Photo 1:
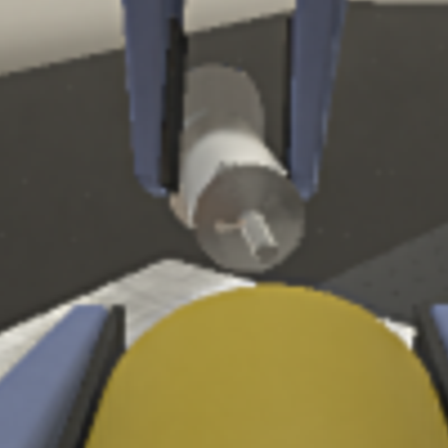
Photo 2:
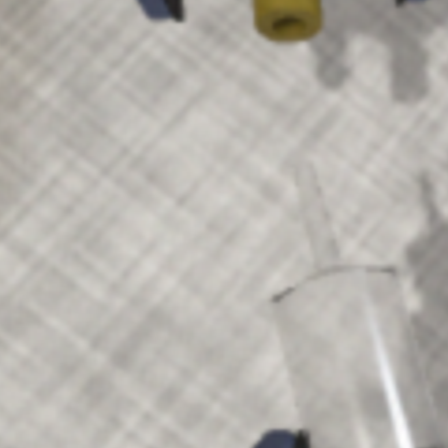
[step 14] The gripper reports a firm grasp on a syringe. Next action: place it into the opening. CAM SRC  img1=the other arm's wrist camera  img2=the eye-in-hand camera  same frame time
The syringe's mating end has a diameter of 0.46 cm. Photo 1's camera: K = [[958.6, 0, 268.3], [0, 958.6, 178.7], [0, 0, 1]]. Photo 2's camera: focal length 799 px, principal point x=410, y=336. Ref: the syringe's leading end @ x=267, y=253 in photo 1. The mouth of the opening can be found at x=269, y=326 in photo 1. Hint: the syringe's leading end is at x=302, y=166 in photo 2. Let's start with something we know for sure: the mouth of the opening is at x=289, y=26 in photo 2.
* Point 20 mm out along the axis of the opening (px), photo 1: x=269, y=272
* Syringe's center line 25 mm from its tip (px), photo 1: x=246, y=212
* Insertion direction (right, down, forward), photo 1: [0.00, 0.29, -0.96]
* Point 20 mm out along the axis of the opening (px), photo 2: x=298, y=137
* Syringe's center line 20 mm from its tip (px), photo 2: x=332, y=282
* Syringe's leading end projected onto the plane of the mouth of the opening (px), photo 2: x=290, y=22
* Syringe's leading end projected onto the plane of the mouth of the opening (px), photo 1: x=267, y=319

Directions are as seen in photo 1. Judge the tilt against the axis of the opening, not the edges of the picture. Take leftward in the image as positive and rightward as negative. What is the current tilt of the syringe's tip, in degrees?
-9°

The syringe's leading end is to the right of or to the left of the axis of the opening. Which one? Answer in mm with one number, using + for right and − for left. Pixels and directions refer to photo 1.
-0.3

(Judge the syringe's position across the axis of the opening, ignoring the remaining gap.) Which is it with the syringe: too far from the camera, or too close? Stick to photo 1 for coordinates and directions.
Too close to the camera, 1.2 mm.

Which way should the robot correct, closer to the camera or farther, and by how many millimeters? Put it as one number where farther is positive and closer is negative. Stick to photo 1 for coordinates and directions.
+1.2 mm

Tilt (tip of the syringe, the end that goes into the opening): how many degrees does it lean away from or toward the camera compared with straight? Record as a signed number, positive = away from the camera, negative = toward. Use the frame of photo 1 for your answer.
-3°

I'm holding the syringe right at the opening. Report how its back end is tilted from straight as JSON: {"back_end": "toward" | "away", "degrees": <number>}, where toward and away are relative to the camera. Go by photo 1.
{"back_end": "away", "degrees": 3}
